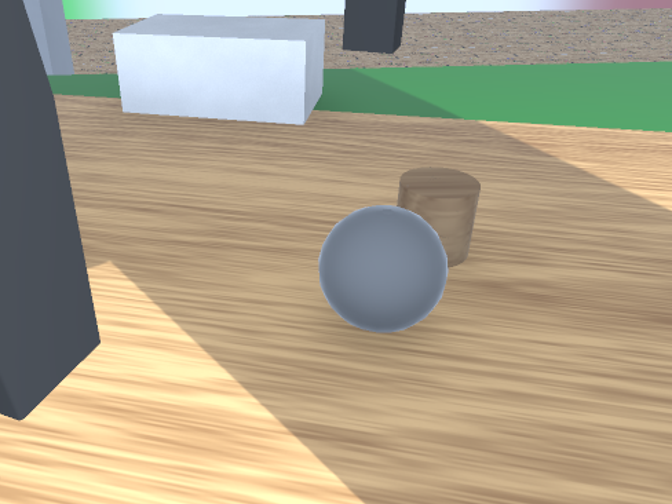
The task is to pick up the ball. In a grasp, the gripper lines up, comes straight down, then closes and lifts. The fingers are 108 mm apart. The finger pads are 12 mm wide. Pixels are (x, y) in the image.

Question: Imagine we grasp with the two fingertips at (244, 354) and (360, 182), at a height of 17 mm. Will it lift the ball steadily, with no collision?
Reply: No
